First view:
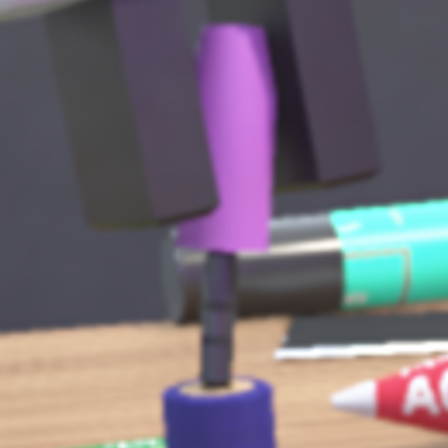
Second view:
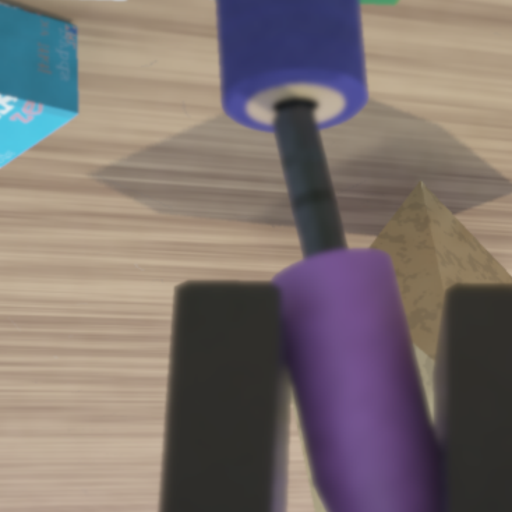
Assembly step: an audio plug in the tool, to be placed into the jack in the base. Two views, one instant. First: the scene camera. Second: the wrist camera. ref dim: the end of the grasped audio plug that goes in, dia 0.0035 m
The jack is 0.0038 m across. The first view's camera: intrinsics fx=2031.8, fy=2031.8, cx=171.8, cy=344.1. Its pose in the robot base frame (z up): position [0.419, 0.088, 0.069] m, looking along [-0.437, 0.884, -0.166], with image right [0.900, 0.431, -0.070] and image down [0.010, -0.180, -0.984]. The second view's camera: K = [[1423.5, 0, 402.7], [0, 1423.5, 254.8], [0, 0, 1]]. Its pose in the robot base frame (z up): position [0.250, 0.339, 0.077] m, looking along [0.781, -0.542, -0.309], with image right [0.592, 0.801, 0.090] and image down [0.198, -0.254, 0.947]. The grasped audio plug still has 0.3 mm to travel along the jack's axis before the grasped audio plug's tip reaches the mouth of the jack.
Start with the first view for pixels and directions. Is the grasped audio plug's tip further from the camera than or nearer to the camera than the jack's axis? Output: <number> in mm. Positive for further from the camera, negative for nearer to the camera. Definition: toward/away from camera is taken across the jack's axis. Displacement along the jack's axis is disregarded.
-0.5
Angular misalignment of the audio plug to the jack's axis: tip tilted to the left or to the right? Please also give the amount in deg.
left, 7 degrees
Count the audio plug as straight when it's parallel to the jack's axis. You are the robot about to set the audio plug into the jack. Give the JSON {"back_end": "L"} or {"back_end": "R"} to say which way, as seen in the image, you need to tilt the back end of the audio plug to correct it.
{"back_end": "L"}
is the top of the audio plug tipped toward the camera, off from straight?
no
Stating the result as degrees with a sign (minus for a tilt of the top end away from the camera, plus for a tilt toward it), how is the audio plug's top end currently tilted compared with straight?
-5°
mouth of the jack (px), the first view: (216, 387)
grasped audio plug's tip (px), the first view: (215, 385)
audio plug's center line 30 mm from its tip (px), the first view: (229, 92)
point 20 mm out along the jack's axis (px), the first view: (203, 194)
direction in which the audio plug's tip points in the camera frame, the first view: [-0.05, 1.00, 0.07]
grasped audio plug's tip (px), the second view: (292, 111)
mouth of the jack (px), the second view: (295, 105)
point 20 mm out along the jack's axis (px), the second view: (313, 349)
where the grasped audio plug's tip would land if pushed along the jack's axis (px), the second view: (291, 107)
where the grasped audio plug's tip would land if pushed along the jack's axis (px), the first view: (215, 388)
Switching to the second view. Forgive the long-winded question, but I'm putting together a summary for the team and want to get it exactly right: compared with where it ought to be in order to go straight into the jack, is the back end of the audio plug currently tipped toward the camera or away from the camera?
Toward
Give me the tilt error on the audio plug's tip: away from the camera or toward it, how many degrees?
Away from the camera, 2°
